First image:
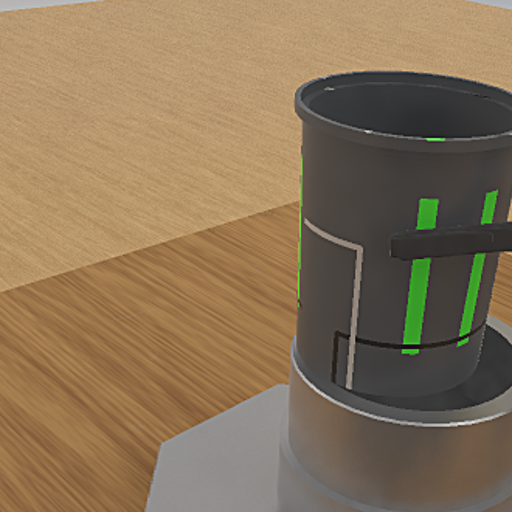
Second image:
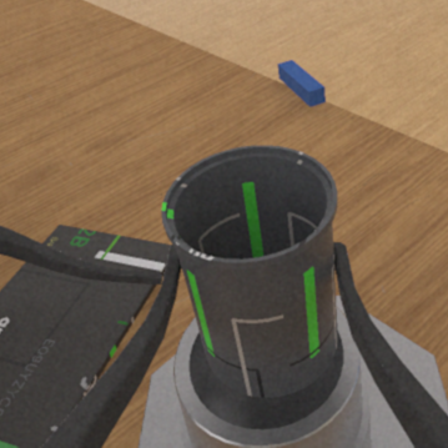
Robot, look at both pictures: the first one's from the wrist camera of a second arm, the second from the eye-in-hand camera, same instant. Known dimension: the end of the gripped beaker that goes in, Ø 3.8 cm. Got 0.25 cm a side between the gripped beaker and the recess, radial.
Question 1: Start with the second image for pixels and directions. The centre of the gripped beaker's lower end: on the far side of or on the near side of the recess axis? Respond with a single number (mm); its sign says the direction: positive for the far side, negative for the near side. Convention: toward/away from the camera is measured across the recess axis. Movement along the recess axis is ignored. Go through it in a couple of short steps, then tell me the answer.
The second image: lower end at x=270, y=334, recess at x=265, y=353
The first image: lower end at x=387, y=345, recess at x=415, y=351
Let g be the gap along the axis, d the offset away from the second image's camera, and s the offset to the right in the second image
s ≈ 2.2 mm
In the second image it looks 4.6 mm out along the axis: 0.61 g + 0.79 d - 0.01 s = 4.6
In the first image it looks 0.6 mm out along the axis: 0.86 g - 0.15 d + 0.49 s = 0.6
Solving: g = 0.4 mm, d = 5.5 mm
So: 5.5
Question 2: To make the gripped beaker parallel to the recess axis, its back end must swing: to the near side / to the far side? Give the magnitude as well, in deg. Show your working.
Lower end at x=270, y=334
50 mm back along its center line: x=249, y=199
If it were straight, that would be at x=249, y=197
The difference has a component of 1.4 px to the near side
At about 2.61 px/mm, that's 1.4 / 2.61 = 0.5 mm
Its back end leans asin(0.5 / 50) = 1° that way, so its lower end points to the far side
So: 1° to the far side
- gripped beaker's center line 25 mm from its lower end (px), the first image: x=399, y=235
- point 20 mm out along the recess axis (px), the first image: x=425, y=264
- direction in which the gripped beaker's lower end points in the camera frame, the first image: [-0.05, 0.84, 0.53]
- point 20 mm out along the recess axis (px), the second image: x=257, y=303
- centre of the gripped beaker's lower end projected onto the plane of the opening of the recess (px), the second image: x=270, y=335
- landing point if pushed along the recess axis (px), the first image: x=386, y=347
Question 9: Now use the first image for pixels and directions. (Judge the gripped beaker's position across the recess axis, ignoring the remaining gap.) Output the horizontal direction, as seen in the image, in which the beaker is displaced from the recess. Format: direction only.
left
